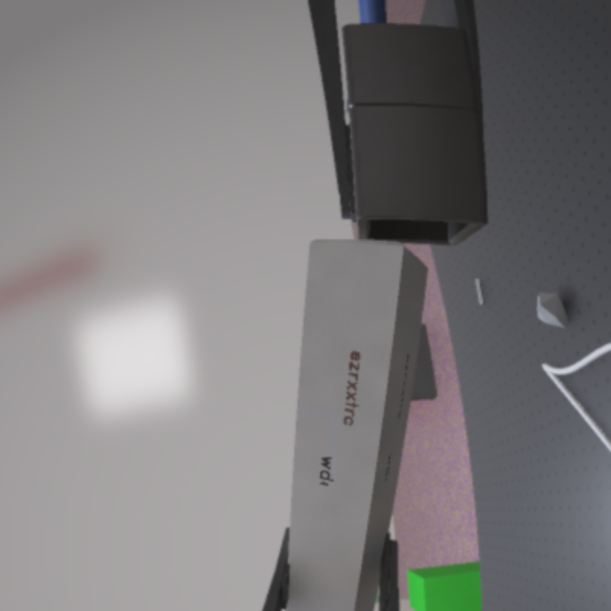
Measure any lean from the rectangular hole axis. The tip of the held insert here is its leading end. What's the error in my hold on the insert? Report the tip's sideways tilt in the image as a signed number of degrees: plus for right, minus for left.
8°
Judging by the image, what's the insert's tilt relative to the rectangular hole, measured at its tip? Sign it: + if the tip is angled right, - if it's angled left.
8°
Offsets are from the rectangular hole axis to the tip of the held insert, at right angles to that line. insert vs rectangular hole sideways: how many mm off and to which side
10.7 mm, left
